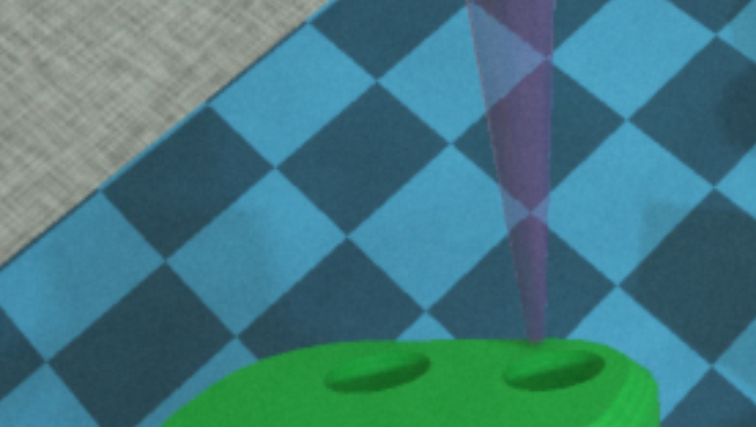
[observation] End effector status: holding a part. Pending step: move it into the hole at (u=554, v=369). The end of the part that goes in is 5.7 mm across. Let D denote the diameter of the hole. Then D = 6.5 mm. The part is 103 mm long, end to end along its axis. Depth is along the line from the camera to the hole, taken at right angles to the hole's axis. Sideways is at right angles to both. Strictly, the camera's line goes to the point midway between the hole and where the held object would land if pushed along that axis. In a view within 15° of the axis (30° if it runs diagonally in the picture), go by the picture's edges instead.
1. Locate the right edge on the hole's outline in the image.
(605, 362)
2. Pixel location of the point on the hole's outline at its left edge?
(502, 377)
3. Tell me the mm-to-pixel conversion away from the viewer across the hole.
5.9
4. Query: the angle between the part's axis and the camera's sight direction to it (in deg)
69°
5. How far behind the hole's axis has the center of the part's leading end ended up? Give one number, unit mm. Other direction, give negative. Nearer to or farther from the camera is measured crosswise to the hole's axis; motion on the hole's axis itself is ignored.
4.7
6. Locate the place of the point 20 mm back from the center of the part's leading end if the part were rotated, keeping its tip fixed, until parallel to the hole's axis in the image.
(515, 57)
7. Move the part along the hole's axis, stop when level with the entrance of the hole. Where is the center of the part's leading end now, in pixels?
(536, 345)
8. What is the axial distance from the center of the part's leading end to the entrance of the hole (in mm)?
0.3 mm
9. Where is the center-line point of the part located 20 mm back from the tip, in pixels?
(515, 57)
